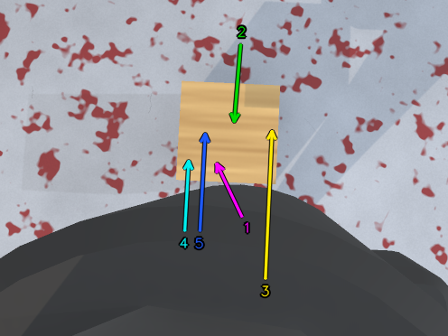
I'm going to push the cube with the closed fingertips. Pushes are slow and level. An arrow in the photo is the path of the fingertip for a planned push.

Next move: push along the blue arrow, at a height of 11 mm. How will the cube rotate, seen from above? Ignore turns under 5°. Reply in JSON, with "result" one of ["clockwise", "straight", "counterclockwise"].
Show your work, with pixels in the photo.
The push goes from (200, 230) to (205, 134).
In the photo, it goes mostly up.
The center of mass is at (231, 135).
The push's line passes left of the center of mass.
Pushing up, left of the center of mass, turns it clockwise.
Answer: {"result": "clockwise"}
